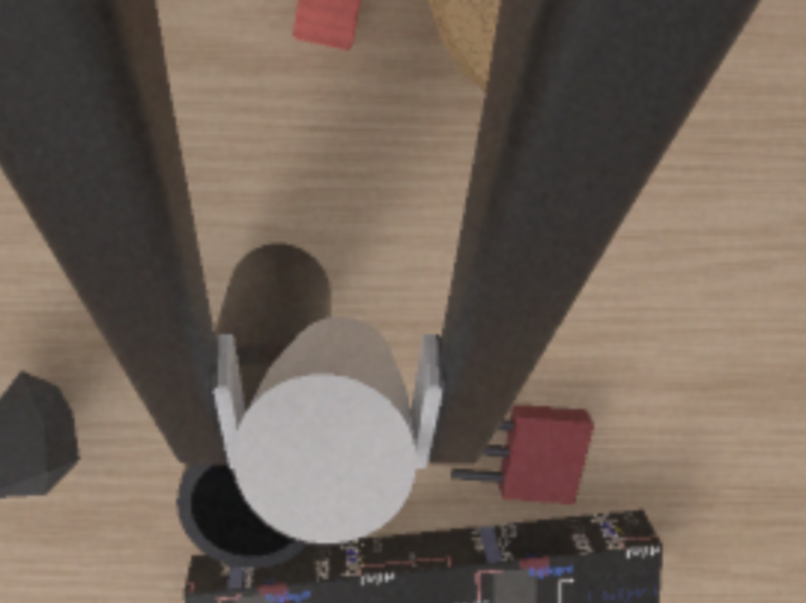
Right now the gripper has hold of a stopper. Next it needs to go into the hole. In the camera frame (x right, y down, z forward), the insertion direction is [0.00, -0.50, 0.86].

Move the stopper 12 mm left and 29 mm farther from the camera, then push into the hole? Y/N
No. Tilt the stopper's back end 4° right and 3° farther from the camera, pivoting on its tip. Then make that move, and slide it straight in.
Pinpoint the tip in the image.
(340, 370)
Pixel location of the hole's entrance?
(249, 507)
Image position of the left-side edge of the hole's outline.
(190, 503)
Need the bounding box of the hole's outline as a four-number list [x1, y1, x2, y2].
[190, 455, 307, 556]
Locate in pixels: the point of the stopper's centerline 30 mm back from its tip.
(325, 457)
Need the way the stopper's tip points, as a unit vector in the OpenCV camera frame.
[0.07, -0.45, 0.89]
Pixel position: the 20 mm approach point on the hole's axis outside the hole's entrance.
(239, 578)
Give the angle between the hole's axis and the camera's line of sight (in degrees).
30°
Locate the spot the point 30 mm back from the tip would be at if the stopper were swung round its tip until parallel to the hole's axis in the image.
(344, 474)
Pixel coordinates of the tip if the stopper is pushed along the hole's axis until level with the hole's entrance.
(340, 340)
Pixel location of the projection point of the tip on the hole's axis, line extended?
(243, 545)
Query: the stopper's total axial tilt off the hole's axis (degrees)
5°
